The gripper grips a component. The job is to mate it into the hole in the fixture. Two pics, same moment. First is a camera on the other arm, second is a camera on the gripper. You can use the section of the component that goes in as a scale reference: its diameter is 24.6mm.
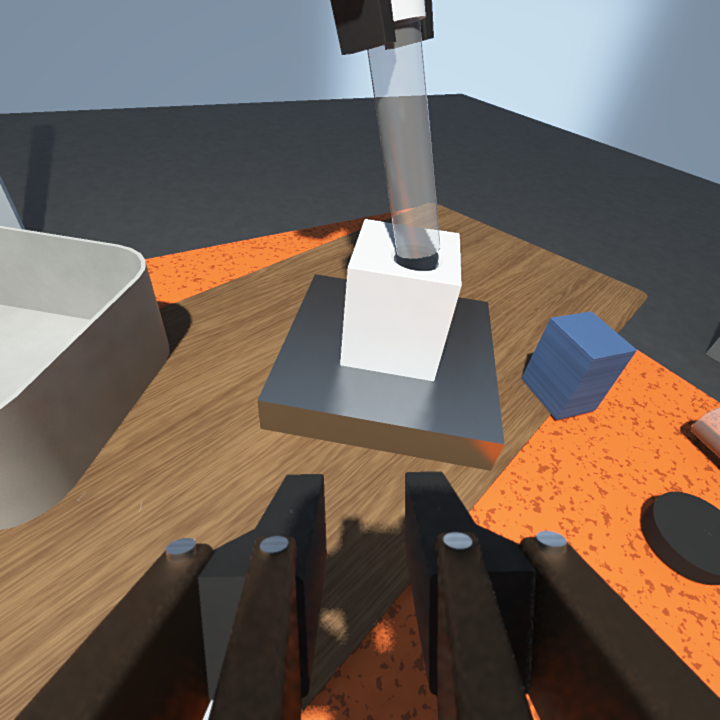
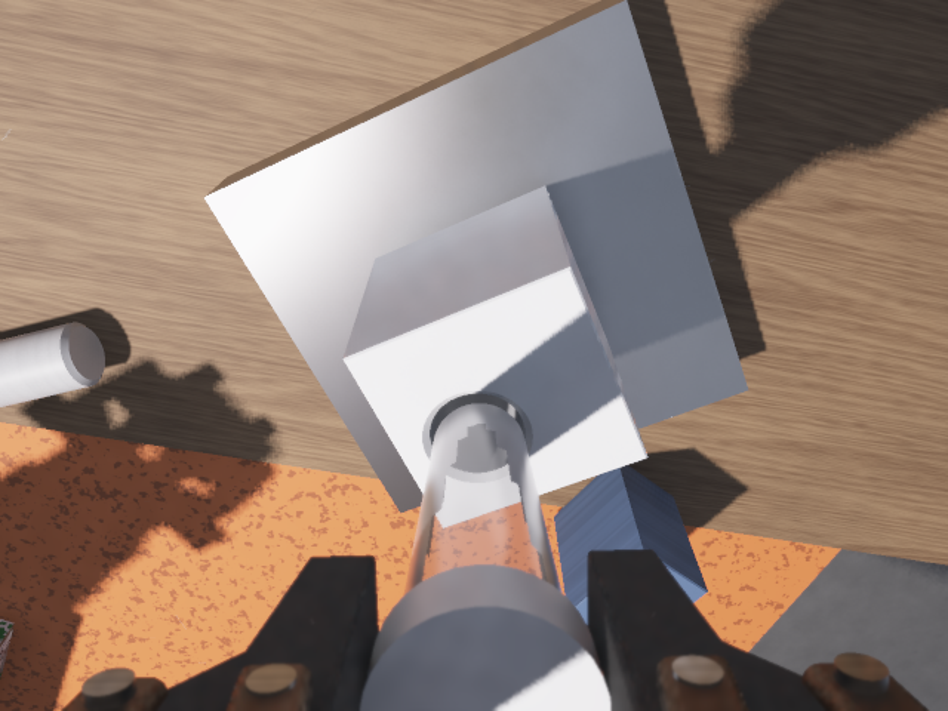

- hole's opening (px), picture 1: (416, 257)
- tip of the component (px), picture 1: (418, 251)
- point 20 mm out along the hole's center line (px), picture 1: (423, 224)
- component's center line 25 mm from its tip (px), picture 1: (413, 206)
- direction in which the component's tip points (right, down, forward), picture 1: [0.19, 0.83, 0.53]
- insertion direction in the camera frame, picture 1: [-0.09, 0.74, 0.67]
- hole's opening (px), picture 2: (477, 438)
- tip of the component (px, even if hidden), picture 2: (479, 447)
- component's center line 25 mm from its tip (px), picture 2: (480, 477)
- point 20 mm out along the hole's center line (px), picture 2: (477, 484)
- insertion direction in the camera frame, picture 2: [0.00, -0.47, 0.88]
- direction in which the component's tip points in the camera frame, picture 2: [0.00, -0.16, 0.99]
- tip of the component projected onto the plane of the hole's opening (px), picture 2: (479, 439)
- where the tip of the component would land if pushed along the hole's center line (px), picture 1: (417, 257)

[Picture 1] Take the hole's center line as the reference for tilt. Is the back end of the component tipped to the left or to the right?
left

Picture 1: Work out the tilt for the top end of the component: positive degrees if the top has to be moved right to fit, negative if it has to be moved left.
+17°

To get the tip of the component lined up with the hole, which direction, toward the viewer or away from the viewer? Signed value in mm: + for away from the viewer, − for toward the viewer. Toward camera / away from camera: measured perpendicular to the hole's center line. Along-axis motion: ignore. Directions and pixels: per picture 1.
0

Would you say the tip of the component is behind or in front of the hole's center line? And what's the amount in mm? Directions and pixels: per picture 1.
0 mm

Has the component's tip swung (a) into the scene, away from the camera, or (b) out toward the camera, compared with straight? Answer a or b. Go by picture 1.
b

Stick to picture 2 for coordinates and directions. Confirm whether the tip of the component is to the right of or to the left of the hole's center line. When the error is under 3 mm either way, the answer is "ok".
ok

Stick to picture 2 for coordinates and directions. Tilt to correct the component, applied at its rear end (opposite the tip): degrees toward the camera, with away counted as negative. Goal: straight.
-19°

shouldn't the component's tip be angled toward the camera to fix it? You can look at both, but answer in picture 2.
yes
